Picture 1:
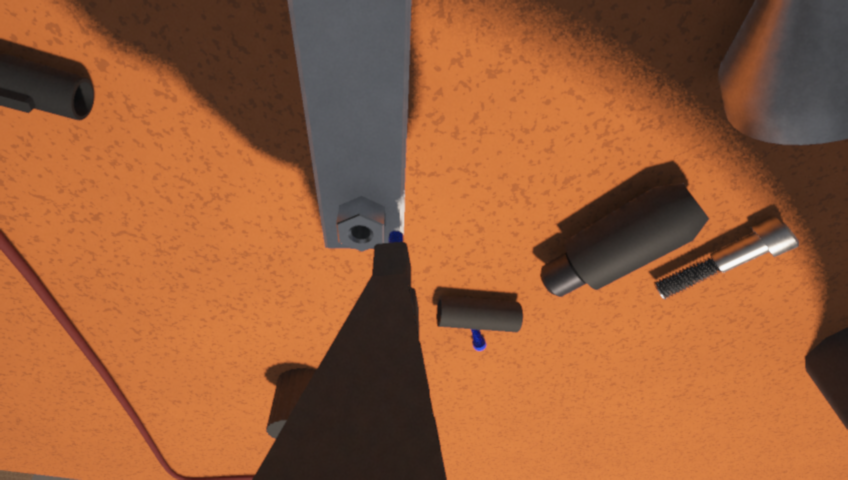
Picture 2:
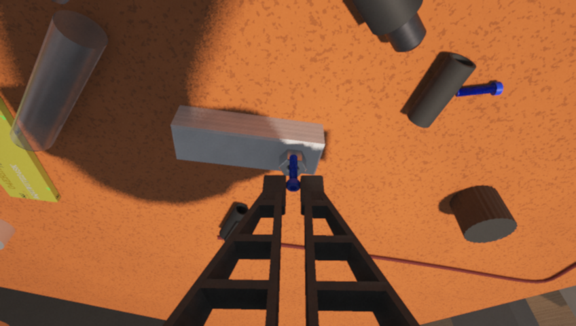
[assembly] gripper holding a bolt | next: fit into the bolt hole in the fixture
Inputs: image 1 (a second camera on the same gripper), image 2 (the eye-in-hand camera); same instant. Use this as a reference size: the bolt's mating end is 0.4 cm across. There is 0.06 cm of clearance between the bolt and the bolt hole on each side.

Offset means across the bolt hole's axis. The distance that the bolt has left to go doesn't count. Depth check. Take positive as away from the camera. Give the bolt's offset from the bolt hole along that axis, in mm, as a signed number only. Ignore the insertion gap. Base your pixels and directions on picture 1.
-2
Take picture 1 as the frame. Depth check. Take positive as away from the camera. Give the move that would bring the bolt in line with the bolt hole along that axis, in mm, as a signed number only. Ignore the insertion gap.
+2
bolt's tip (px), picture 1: [396, 235]
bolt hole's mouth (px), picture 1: [360, 234]
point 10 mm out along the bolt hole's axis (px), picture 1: [357, 262]
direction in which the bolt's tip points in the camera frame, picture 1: [-0.03, -0.71, 0.71]
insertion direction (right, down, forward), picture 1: [-0.03, -0.71, 0.71]
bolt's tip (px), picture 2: [293, 157]
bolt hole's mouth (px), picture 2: [292, 168]
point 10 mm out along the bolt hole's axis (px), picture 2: [292, 184]
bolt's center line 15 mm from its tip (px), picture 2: [293, 180]
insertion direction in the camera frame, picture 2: [0.02, -0.72, 0.69]
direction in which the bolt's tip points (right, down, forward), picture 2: [0.02, -0.72, 0.70]
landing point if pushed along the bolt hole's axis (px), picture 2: [293, 155]
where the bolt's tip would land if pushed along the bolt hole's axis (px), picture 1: [396, 232]
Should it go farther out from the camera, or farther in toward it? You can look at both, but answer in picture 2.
Farther out from the camera, 10 mm.
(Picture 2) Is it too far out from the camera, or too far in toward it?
Too far in toward the camera, 10 mm.
